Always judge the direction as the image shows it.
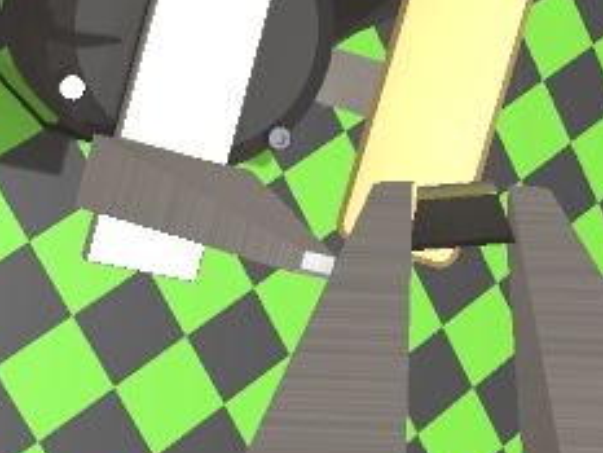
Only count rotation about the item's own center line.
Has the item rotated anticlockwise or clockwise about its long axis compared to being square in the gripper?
Anticlockwise
